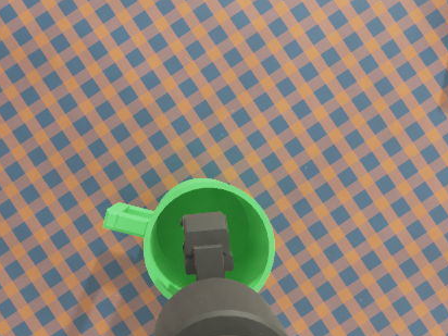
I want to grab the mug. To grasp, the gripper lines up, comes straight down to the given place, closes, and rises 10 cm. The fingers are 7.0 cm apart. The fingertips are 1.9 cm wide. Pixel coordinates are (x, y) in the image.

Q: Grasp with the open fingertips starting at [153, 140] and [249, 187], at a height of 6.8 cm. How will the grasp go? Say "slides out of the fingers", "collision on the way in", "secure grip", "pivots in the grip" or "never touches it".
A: collision on the way in
